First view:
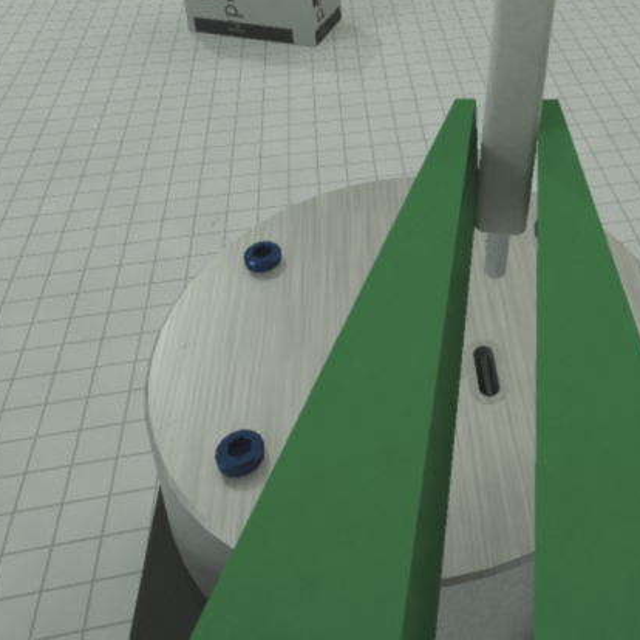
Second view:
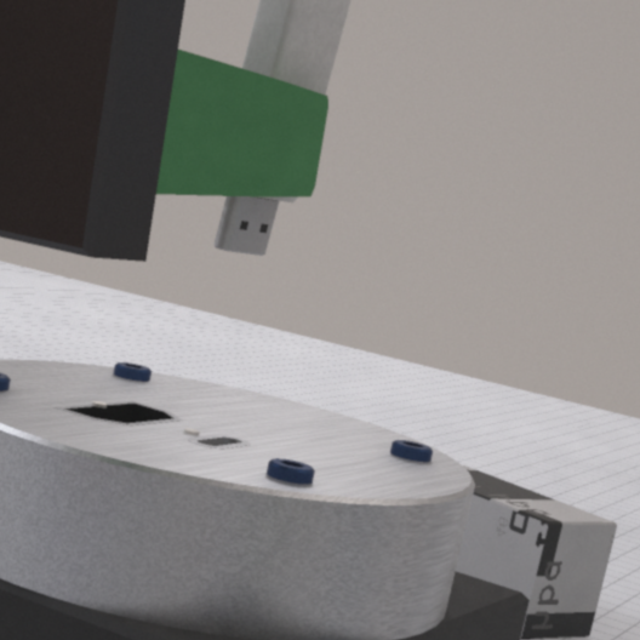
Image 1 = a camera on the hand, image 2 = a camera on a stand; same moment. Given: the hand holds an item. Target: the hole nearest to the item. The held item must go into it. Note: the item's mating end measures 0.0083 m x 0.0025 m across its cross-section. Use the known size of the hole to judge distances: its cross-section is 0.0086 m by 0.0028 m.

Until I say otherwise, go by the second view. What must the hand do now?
Swing the item's top 4° left, pivoting on its bottom. Turn it 11° counterclockwise, as seen from its top. Move the item 2.2 mm right and 4.3 mm away from the camera. Then slide it straight in.
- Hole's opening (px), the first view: (486,370)
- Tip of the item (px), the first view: (495,255)
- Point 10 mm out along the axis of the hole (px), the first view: (487,314)
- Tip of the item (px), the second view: (239,251)
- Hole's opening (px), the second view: (219,441)
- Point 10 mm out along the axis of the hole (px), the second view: (235,363)
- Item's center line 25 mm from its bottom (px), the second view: (294,42)
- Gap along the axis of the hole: 23.9 mm
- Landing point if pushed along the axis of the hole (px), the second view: (201,444)
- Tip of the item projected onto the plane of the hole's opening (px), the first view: (492,399)

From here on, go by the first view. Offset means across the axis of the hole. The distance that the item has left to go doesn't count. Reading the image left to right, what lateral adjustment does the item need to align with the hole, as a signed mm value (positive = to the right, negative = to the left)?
-0.9 mm

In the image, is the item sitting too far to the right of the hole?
Yes
